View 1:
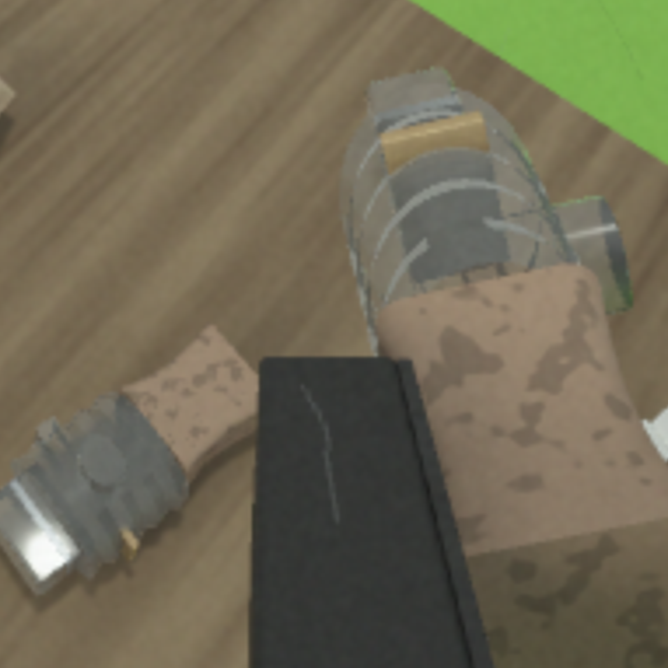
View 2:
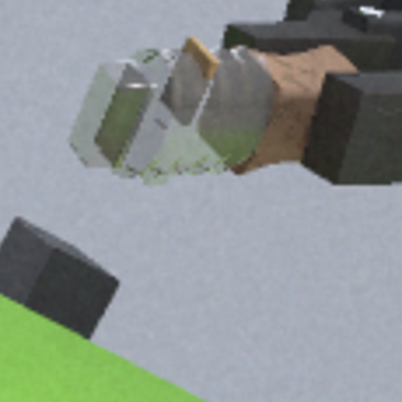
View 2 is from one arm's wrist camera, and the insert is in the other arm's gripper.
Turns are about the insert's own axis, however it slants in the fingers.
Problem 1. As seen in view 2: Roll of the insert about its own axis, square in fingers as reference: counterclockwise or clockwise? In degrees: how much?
Clockwise, 15°
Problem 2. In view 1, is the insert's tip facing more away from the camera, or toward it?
Away
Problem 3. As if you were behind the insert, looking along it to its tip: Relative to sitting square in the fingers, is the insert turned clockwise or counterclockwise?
Counterclockwise
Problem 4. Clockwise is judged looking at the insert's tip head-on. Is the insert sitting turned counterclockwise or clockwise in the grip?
Clockwise
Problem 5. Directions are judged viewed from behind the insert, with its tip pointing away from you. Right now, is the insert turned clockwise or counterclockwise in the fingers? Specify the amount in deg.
Counterclockwise, 15°
